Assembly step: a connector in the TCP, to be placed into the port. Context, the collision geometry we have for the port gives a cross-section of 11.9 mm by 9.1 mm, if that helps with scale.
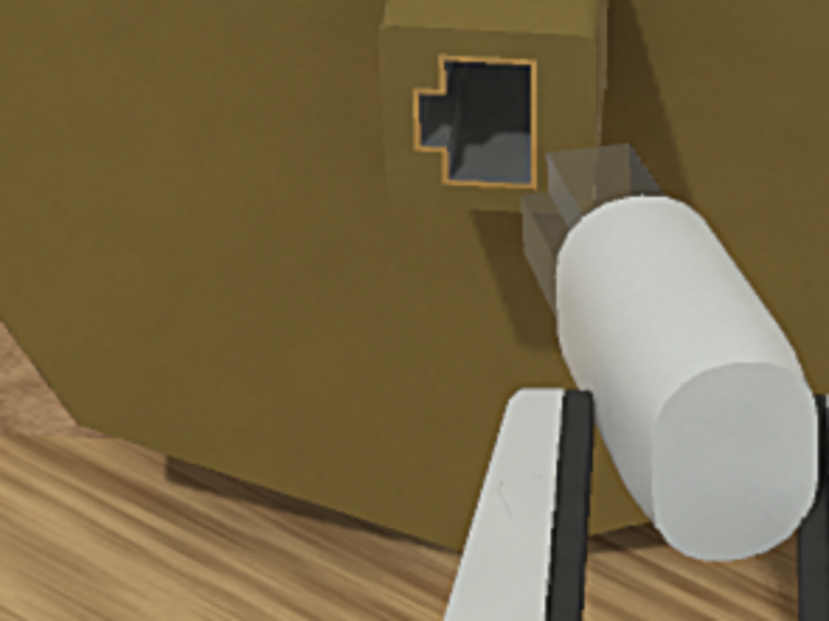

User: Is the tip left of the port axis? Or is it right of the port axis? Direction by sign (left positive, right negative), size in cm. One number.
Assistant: -0.90
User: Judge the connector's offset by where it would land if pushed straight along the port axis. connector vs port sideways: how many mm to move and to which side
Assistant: 9.0 mm, left
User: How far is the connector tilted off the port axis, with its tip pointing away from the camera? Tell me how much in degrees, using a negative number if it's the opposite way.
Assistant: 17
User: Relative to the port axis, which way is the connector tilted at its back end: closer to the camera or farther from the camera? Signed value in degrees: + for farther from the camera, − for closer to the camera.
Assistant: -17
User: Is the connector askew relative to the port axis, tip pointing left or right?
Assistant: left
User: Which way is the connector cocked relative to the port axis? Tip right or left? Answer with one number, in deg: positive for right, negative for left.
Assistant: -14
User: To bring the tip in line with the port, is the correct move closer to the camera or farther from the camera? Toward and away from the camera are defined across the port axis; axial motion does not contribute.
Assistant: closer
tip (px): (590, 214)
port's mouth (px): (488, 123)
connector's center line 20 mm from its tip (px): (652, 321)
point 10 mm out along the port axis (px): (476, 197)
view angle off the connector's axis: 26°
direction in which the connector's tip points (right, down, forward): [-0.29, -0.40, 0.87]
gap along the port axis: 0.79 cm
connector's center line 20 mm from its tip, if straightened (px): (573, 382)
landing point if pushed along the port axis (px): (596, 156)
